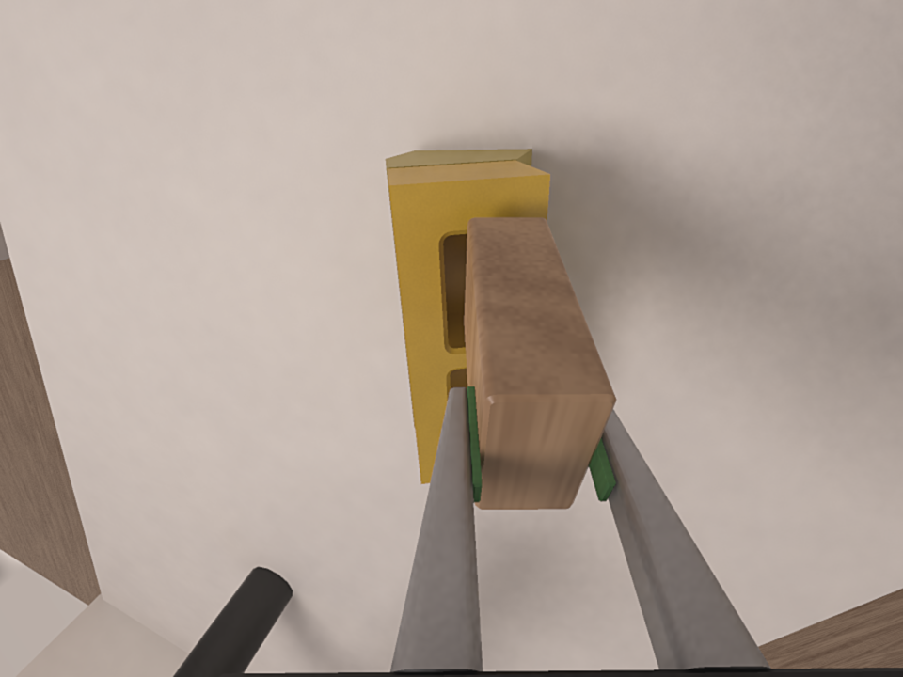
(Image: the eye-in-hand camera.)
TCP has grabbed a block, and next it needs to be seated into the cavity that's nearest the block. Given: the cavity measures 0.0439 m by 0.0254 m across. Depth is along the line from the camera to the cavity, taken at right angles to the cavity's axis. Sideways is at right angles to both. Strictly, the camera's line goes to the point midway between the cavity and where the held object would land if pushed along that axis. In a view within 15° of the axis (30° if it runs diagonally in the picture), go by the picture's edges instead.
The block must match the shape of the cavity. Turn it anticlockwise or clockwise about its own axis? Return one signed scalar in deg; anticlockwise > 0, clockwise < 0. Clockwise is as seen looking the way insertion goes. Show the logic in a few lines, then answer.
Across its tip, its midline runs from [468, 275] to [534, 275]
Matched to the cavity, that would run from [468, 276] to [534, 274]
So it's rolled about 2° clockwise
So: 2

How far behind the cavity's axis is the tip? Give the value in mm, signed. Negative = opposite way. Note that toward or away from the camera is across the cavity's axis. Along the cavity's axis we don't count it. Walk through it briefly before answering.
Tip at [501, 275], cavity at [481, 295]
Gap along the axis ≈ 7.0 mm
Pushed straight in, it lands at [496, 268]
Its miss has a component of 14.2 px toward the viewer
Scale that way ≈ 2.57 px/mm
Offset = 14.2 / 2.57 = 5.5 mm
So: -5.5

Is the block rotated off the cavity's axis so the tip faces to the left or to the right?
right

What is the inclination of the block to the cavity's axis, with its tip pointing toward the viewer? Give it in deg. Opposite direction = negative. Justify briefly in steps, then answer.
Tip at [501, 275]
50 mm back along its center line: [522, 389]
If it were straight, that would be at [555, 350]
The difference has a component of 21.1 px away from the viewer
At about 3.32 px/mm, that's 21.1 / 3.32 = 6.4 mm
Its rear end leans asin(6.4 / 50) = 7° that way, so its tip points toward the viewer
So: 7

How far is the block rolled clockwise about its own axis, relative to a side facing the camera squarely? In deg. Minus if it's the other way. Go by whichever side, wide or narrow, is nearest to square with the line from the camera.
14
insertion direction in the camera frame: [-0.14, -0.48, 0.87]
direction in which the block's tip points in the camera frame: [-0.01, -0.67, 0.74]
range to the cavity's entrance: 15.2 cm
